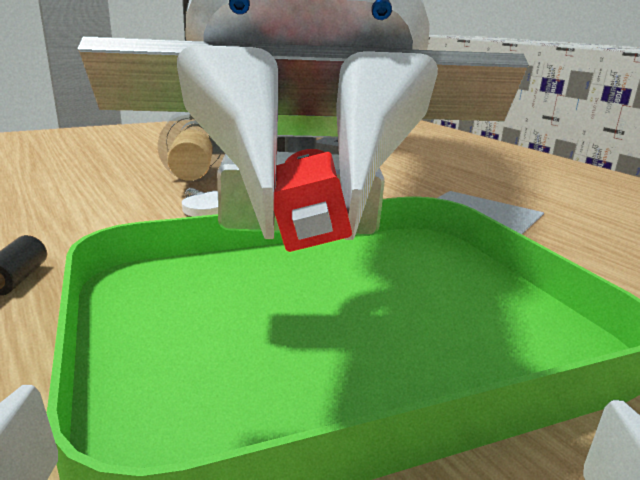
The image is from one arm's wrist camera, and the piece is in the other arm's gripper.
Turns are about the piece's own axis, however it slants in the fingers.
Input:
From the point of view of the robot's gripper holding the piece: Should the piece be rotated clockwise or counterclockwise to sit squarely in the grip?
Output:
Counterclockwise
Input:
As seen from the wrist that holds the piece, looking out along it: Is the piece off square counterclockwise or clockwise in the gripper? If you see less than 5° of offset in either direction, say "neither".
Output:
Clockwise
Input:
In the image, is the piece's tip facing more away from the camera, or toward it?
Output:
Toward
